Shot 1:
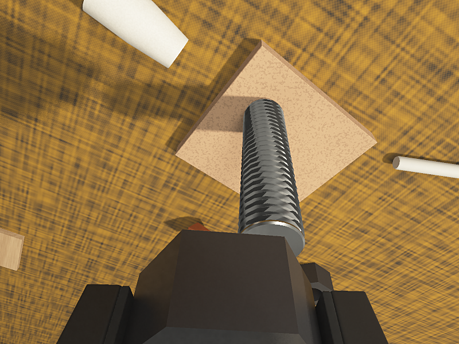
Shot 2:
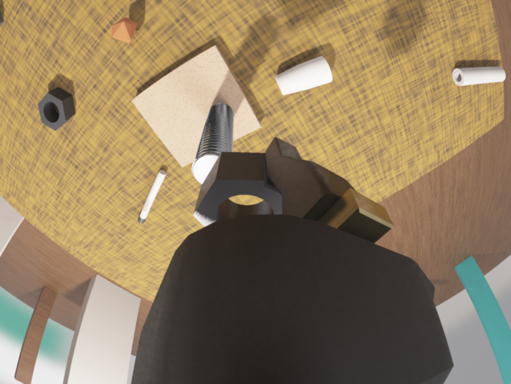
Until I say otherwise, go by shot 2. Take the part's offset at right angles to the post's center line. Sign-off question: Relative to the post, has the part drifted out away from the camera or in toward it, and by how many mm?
In toward the camera, 7.8 mm

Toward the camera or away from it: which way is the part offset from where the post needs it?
Toward

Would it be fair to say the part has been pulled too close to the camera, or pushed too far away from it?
pulled

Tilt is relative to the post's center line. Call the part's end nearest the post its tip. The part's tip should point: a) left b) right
a

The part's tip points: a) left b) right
b

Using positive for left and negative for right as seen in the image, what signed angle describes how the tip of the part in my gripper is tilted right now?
-4°

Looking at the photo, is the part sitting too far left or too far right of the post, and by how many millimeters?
Too far right, 18.5 mm

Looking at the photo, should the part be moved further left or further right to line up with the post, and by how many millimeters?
Further left, 18.5 mm

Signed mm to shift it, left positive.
18.5 mm
